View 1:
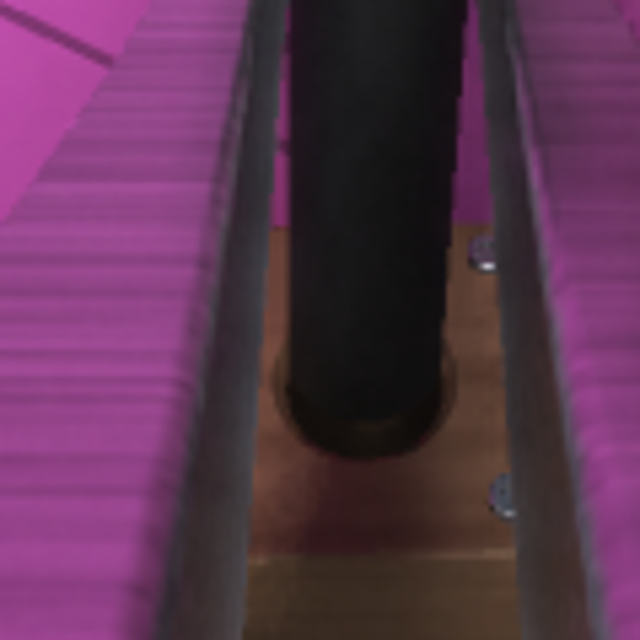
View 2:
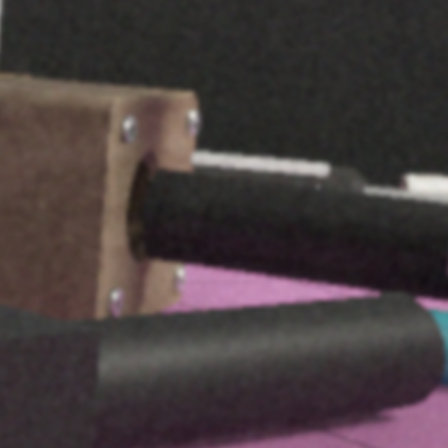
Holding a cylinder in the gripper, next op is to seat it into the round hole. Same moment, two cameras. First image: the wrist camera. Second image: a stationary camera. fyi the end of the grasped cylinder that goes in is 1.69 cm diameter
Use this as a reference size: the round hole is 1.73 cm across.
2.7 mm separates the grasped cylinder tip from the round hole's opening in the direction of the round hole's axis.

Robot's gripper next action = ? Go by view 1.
Move the cylinder 1.0 mm to the near side. Then push it straight in.
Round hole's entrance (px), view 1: (365, 377)
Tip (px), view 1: (364, 352)
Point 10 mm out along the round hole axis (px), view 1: (364, 316)
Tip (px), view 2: (158, 214)
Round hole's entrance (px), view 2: (144, 206)
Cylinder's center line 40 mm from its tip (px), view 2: (380, 243)
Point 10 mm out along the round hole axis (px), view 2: (198, 213)
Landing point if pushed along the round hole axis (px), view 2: (144, 212)
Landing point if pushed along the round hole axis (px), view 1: (364, 368)
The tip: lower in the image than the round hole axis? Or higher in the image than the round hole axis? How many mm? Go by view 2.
Lower, 1.0 mm
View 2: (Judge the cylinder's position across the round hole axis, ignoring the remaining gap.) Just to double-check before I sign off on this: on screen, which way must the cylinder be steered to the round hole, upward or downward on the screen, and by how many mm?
Upward, 1.0 mm
